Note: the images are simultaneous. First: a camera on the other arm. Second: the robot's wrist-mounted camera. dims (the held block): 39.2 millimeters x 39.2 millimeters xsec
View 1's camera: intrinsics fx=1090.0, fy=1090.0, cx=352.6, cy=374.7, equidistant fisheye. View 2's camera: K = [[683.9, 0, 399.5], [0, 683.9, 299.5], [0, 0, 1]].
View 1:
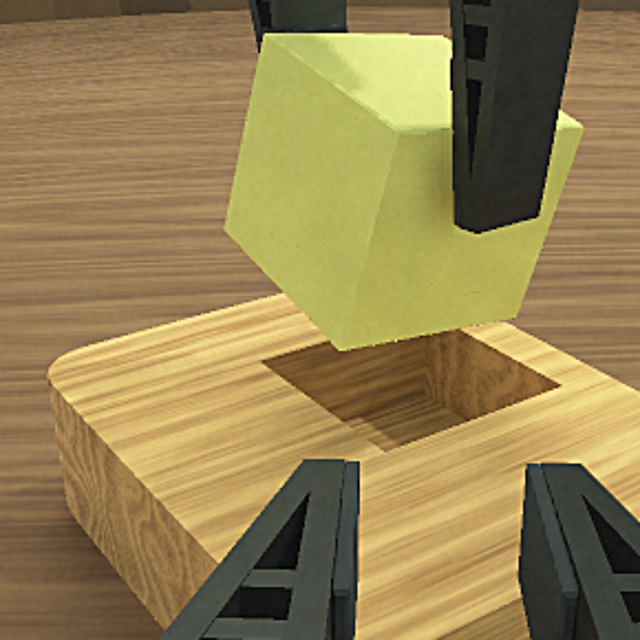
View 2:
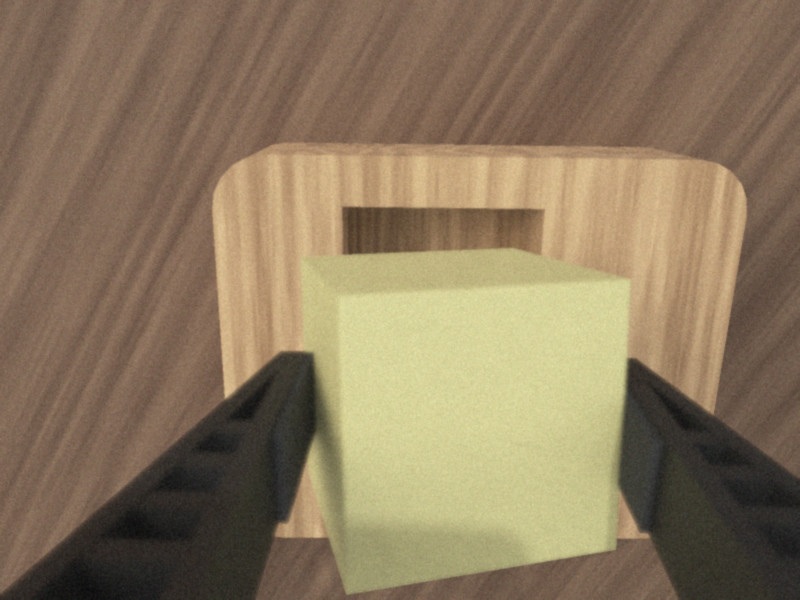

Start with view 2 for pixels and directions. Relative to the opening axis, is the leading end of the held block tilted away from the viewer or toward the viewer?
away
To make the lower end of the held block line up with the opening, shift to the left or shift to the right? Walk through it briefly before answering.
Leading end at [410, 357], opening at [440, 304]
Gap along the axis ≈ 18.5 mm
Pushed straight in, it lands at [408, 324]
Its miss has a component of 35.0 px to the left
Scale that way ≈ 4.78 px/mm
Offset = 35.0 / 4.78 = 7.3 mm
Answer: right
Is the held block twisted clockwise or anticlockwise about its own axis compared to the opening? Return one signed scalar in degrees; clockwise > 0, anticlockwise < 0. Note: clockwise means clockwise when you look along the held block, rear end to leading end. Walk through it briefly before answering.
Across its leading end, its midline runs from [306, 366] to [507, 350]
Matched to the opening, that would run from [306, 365] to [507, 350]
So it's rolled about 0°
Answer: 0
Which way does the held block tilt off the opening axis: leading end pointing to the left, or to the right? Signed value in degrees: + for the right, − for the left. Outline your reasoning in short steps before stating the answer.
Leading end at [410, 357]
30 mm back along its center line: [467, 413]
If it were straight, that would be at [417, 437]
The difference has a component of 53.7 px to the right
At about 7.02 px/mm, that's 53.7 / 7.02 = 7.6 mm
Its rear end leans asin(7.6 / 30) = 15° that way, so its leading end points to the left
Answer: -15
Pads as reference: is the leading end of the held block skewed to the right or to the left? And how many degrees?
17° left
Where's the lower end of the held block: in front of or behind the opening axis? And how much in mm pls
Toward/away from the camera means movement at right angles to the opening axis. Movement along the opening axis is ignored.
3.3 mm behind
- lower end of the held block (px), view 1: [368, 274]
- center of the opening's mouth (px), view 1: [408, 373]
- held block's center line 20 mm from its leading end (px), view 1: [396, 176]
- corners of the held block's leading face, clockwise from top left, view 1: [226, 232], [391, 214], [512, 318], [340, 351]
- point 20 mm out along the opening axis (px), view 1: [411, 273]
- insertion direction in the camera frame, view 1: [0.00, 0.89, 0.46]
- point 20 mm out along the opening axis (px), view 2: [448, 338]
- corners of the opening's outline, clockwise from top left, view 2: [342, 206], [544, 208], [530, 393], [344, 392]
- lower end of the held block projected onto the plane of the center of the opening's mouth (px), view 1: [368, 366]
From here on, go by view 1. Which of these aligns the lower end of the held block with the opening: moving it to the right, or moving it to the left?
right
